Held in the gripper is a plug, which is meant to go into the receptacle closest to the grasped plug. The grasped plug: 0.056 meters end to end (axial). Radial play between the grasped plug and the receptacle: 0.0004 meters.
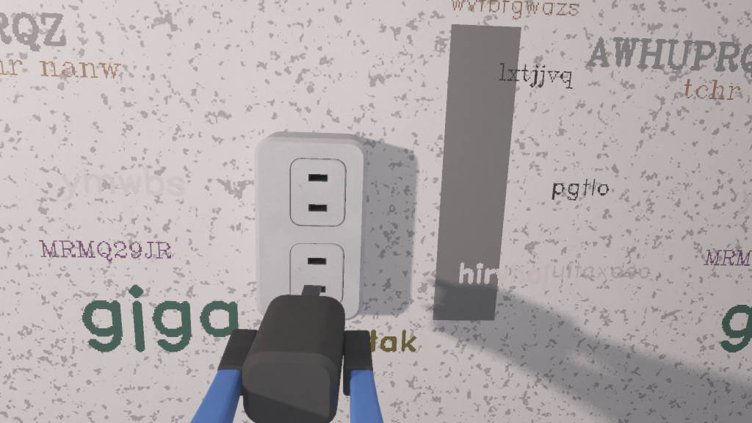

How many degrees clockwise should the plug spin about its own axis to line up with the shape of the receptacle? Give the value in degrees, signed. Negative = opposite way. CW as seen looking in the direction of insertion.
0
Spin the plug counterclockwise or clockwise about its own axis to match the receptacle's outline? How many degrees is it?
0°
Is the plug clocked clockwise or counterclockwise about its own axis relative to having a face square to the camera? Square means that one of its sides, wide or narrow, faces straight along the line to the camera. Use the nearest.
counterclockwise
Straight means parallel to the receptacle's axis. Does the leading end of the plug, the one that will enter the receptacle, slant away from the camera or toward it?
toward
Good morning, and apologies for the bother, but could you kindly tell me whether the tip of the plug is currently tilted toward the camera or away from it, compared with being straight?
Toward
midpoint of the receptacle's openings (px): [316, 275]
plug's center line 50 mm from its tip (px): [292, 381]
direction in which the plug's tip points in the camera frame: [0.00, -0.29, 0.96]
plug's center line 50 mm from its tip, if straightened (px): [303, 372]
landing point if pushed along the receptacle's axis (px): [316, 275]
